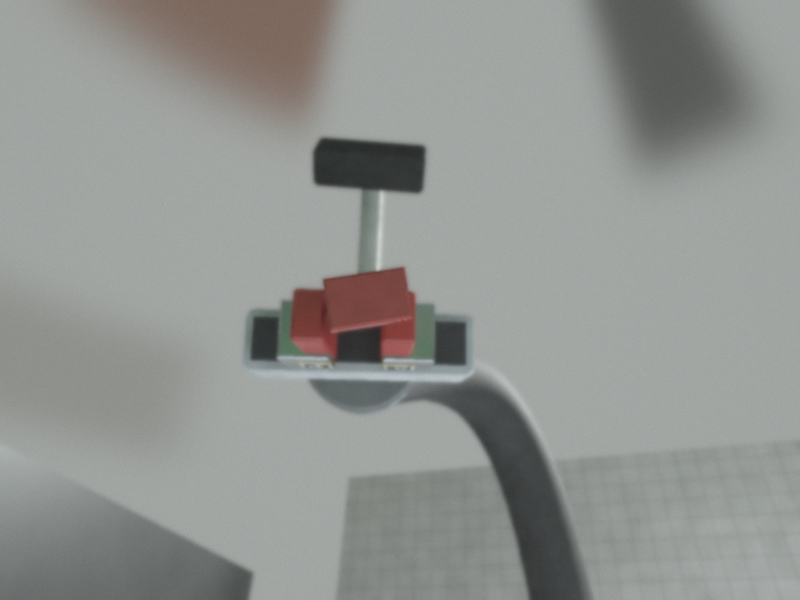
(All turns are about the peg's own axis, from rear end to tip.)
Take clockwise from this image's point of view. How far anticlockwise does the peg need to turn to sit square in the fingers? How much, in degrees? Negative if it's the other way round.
-11
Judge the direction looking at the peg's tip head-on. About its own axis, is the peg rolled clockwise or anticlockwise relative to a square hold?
anticlockwise
